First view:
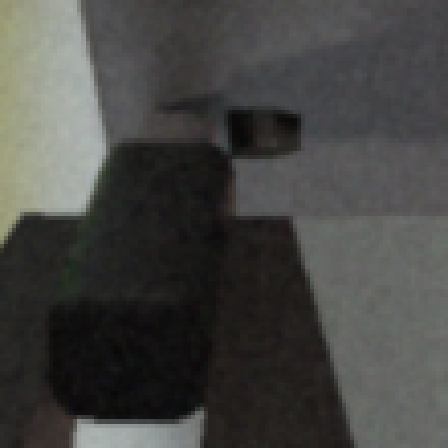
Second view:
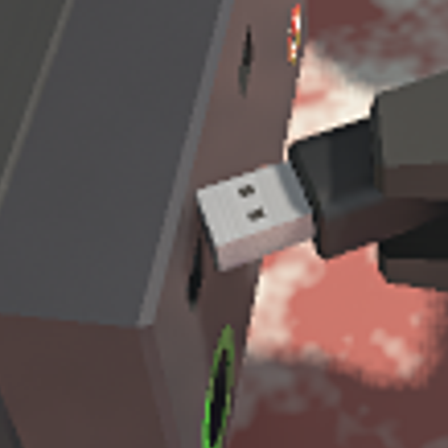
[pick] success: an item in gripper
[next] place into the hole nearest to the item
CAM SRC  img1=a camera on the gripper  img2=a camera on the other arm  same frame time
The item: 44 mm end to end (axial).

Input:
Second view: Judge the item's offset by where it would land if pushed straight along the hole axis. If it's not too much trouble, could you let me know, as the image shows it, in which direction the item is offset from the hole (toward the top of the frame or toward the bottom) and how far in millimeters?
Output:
Toward the top of the frame, 4.6 mm
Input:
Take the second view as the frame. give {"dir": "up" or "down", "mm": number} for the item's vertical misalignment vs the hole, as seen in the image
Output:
{"dir": "up", "mm": 4.6}
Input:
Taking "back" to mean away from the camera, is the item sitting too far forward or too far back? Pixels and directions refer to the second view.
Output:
too far forward
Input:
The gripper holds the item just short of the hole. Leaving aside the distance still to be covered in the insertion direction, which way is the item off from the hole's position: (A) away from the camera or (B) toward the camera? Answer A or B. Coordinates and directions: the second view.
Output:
B
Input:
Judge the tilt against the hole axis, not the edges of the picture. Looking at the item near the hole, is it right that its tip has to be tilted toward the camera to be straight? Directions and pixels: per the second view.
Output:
No
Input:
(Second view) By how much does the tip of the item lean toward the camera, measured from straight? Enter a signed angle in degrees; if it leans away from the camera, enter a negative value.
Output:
15°
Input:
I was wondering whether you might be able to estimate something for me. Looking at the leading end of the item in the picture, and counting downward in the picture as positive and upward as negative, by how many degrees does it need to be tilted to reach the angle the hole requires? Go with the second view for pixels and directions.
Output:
-25°
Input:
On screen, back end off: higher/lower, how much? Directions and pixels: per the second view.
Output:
Higher, 25°
